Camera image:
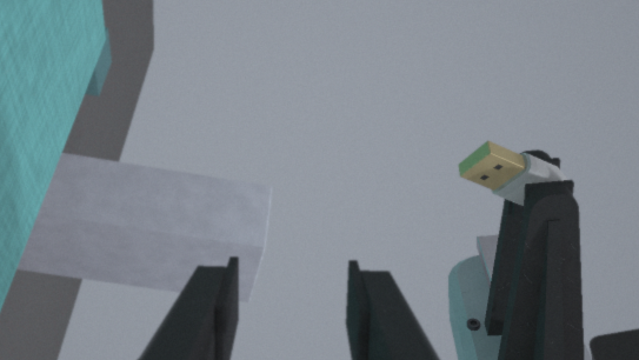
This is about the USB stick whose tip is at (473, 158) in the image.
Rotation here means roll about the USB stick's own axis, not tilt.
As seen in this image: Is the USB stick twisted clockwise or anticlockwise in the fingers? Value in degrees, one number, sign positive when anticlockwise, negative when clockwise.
-17

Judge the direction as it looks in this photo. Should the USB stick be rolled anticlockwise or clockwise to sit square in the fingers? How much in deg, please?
anticlockwise, 17 degrees
